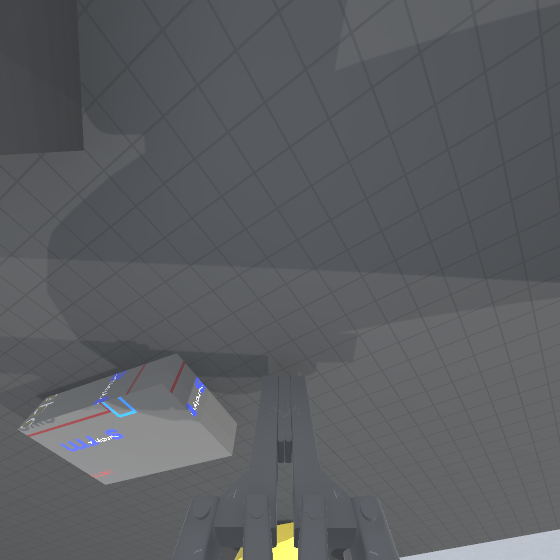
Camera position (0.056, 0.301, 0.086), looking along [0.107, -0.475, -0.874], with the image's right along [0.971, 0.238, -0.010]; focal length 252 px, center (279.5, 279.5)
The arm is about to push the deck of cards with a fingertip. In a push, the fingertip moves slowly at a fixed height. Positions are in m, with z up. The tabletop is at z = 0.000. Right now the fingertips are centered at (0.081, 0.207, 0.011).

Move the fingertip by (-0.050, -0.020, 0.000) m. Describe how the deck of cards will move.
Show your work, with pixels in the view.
The push goes from (284, 387) to (170, 396).
In the view, it goes mostly left.
The center of mass is at (137, 426). Projected to the push's height, it's at (135, 430).
The push's line passes above the center of mass.
Pushing left, above the center of mass, turns it counterclockwise.
Answer: It slides, and turns counterclockwise by about 10° (seen from above).

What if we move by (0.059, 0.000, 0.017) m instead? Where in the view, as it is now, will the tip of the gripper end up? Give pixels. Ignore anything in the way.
(422, 446)

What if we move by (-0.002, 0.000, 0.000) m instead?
(280, 387)

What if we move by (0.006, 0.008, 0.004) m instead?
(301, 385)
